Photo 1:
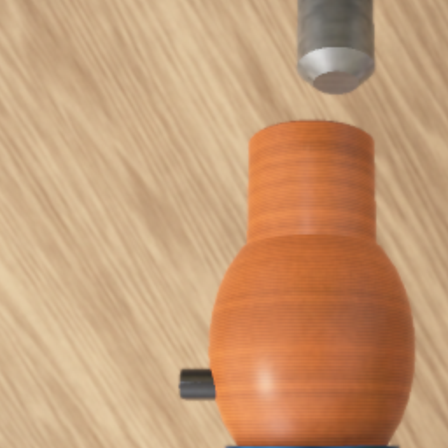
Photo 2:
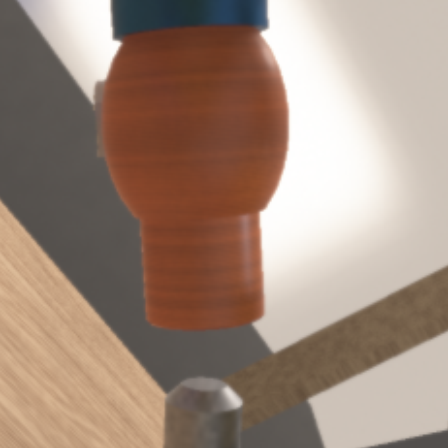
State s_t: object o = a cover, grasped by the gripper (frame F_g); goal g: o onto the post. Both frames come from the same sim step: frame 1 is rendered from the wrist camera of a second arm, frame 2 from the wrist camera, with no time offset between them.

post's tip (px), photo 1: [336, 83]
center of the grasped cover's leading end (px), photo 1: [311, 142]
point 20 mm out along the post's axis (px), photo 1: [337, 241]
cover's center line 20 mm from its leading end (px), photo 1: [312, 312]
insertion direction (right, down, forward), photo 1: [0.00, -0.94, 0.34]
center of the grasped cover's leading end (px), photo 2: [205, 317]
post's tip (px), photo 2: [204, 384]
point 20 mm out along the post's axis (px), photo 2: [211, 221]
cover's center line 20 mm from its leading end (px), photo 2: [196, 155]
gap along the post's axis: 8 mm
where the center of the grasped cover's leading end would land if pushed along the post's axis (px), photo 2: [203, 377]
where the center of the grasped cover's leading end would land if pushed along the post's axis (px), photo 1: [311, 85]

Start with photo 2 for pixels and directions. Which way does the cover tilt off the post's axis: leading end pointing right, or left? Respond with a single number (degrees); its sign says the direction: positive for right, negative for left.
5

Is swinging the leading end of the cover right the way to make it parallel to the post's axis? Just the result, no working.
no

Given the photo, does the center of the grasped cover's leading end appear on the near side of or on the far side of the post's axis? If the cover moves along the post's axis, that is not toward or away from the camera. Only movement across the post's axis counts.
far side

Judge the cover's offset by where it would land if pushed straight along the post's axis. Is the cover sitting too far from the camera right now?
Yes

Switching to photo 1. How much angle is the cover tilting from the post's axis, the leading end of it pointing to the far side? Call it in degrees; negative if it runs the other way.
-5

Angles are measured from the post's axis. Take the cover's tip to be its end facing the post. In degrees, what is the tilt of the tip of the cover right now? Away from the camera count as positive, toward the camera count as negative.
-5°
